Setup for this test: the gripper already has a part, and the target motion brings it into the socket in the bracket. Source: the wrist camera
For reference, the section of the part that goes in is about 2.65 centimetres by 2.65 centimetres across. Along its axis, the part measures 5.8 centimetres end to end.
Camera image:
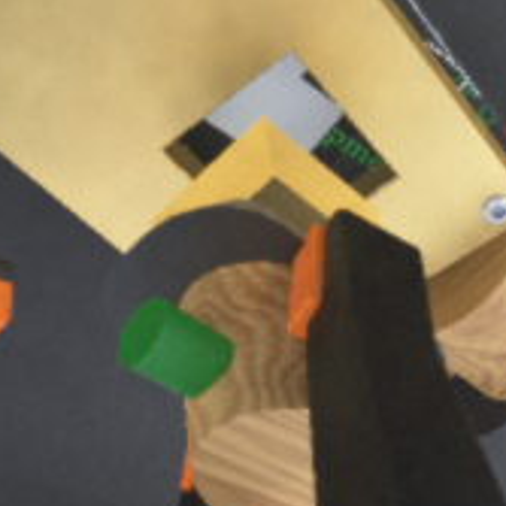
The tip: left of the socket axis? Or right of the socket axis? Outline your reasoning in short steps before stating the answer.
Tip at (266, 211), socket at (282, 164)
Gap along the axis ≈ 13.0 mm
Pushed straight in, it lands at (266, 167)
Its miss has a component of 16.0 px left
Scale that way ≈ 5.79 px/mm
Offset = 16.0 / 5.79 = 2.8 mm
Answer: left
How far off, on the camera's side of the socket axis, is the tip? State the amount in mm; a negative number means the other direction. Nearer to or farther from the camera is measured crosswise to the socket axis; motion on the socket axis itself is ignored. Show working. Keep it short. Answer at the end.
Tip at (266, 211), socket at (282, 164)
Gap along the axis ≈ 13.0 mm
Pushed straight in, it lands at (266, 167)
Its miss has a component of 3.3 px away from the camera
Scale that way ≈ 5.0 px/mm
Offset = 3.3 / 5.0 = 0.7 mm
Answer: -0.7
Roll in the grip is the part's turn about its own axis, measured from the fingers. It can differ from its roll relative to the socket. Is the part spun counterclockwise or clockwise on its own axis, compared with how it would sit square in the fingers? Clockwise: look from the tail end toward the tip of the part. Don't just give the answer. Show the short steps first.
Across its tip, its midline runs from (216, 255) to (319, 163)
Square in the fingers, that would run from (233, 264) to (302, 152)
So it's rolled about 16° clockwise
Answer: clockwise
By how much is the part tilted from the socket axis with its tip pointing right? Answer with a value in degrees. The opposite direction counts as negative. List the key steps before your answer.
Tip at (266, 211)
50 mm back along its center line: (306, 438)
If it were straight, that would be at (264, 430)
The difference has a component of 41.6 px right
At about 7.44 px/mm, that's 41.6 / 7.44 = 5.6 mm
Its tail end leans asin(5.6 / 50) = 6° that way, so its tip points left
Answer: -6
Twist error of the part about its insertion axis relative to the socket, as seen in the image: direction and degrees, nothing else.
counterclockwise 5°
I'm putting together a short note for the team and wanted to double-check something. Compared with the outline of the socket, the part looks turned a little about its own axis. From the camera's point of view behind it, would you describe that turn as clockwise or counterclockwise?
Counterclockwise
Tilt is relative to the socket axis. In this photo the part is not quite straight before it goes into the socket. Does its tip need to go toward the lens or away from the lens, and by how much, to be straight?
Away from the lens, 2°
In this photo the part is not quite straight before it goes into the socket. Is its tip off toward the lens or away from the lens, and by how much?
Toward the lens, 2°
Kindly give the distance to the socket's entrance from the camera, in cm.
18.5 cm
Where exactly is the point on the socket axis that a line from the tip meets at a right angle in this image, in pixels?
(283, 208)
